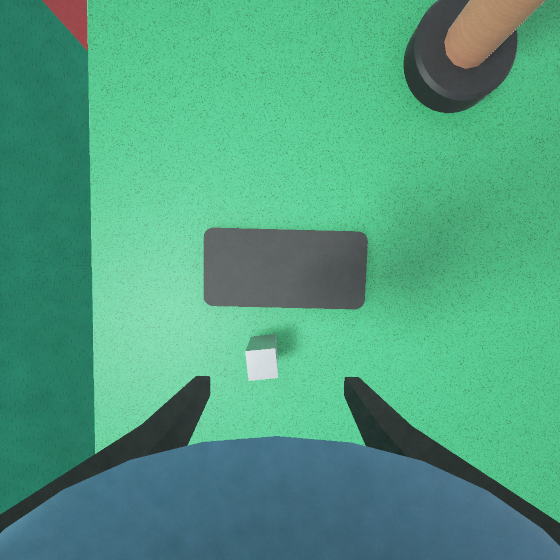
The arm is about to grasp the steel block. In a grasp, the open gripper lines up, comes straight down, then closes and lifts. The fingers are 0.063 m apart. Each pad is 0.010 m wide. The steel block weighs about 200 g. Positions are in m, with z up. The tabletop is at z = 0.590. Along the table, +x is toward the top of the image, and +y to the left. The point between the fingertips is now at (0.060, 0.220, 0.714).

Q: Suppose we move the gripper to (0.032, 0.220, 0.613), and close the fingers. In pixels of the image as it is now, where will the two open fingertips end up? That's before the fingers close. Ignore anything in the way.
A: (243, 357) and (312, 357)

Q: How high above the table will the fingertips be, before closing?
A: 0.023 m

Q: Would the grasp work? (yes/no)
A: yes

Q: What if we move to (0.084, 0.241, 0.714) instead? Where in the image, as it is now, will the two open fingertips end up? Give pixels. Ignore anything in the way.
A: (163, 335) and (299, 336)

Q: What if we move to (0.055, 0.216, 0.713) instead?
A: (220, 395) and (352, 396)

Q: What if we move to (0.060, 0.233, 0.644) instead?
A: (220, 337) and (302, 338)

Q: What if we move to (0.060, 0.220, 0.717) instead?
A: (208, 387) and (345, 388)

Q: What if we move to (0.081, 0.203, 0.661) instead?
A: (257, 315) and (348, 316)

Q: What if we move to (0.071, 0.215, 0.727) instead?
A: (214, 376) and (366, 377)

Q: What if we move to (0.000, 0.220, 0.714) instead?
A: (212, 504) and (341, 504)

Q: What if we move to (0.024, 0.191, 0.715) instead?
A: (273, 459) and (405, 459)
